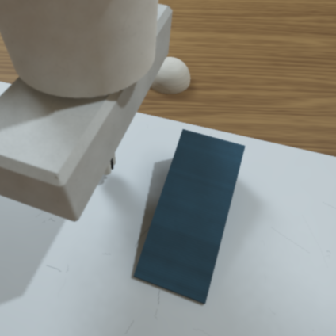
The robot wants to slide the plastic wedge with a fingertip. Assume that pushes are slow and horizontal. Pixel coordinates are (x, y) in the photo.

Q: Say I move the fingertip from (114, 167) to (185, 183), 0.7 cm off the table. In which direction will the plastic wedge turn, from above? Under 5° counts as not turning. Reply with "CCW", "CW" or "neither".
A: CW
